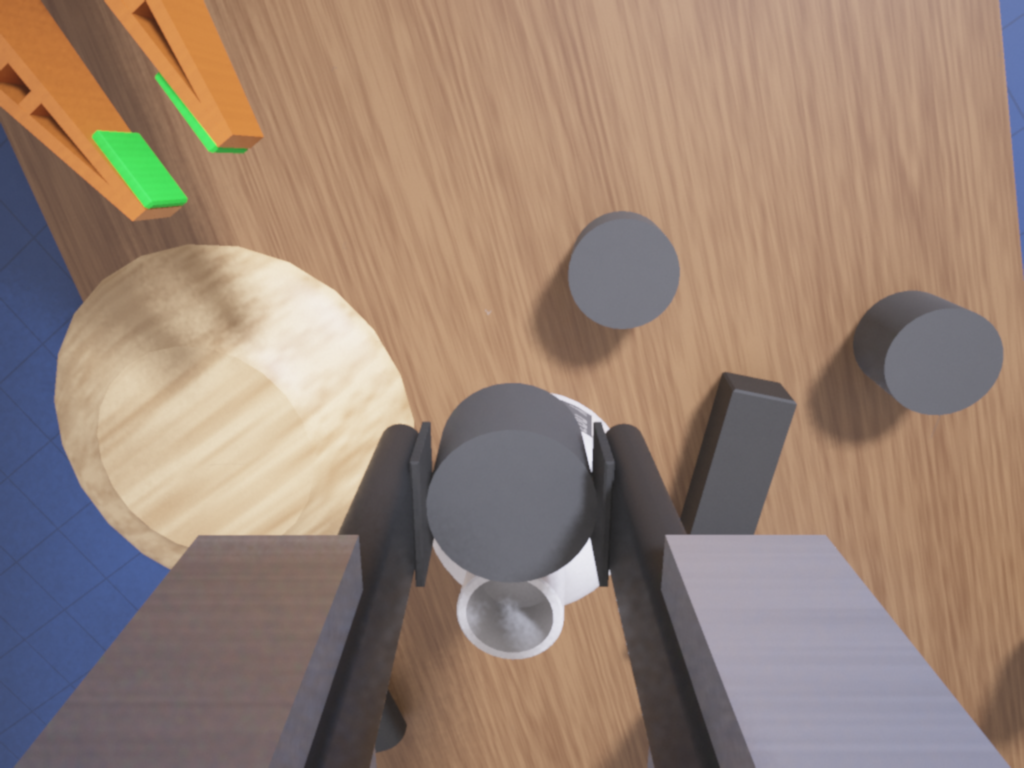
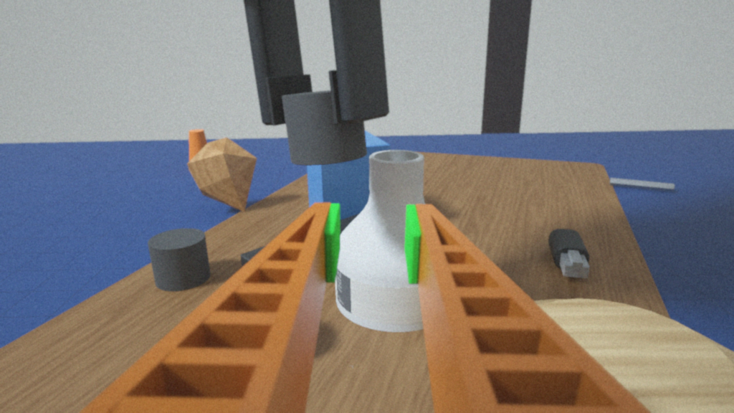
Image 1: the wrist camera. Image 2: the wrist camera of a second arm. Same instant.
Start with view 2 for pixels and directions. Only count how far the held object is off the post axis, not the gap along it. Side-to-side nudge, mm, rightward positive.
27.4 mm
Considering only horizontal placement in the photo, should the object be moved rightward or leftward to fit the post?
It should be moved rightward.
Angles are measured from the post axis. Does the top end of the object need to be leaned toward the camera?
Yes
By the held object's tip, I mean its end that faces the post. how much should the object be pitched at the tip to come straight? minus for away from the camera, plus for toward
-4.0°
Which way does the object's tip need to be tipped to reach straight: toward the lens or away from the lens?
Away from the lens, by 4.0°.
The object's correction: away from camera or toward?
Away from the camera.
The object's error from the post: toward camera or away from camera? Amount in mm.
Toward camera, 34.9 mm.
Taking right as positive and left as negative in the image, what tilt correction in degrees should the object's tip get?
-4.6°
